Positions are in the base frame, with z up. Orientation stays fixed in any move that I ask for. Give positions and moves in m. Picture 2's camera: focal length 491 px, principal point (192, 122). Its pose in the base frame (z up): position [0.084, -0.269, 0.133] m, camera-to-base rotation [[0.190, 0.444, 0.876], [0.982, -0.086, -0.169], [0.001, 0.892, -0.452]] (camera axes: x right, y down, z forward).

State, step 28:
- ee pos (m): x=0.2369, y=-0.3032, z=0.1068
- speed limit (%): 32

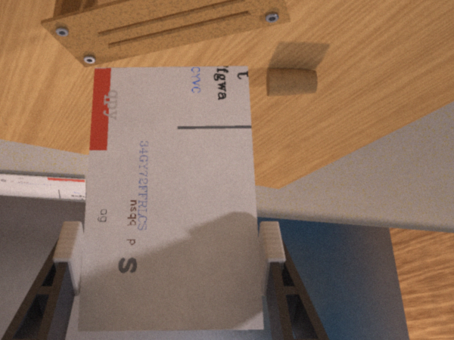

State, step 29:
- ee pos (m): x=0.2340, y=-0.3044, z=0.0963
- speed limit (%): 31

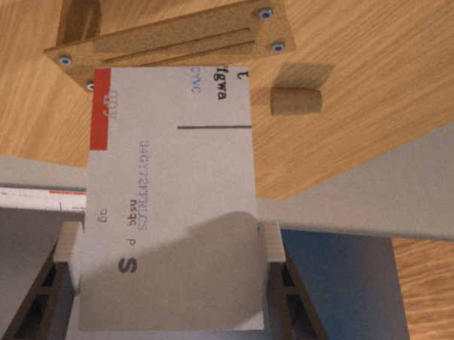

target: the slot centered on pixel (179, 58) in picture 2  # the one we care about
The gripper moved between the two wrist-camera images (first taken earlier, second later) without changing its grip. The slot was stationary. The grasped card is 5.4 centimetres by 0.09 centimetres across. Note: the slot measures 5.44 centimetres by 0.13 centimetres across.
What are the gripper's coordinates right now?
x=0.2340, y=-0.3044, z=0.0963
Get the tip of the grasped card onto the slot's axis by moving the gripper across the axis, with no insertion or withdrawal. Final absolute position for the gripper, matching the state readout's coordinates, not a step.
x=0.2334, y=-0.3015, z=0.0963
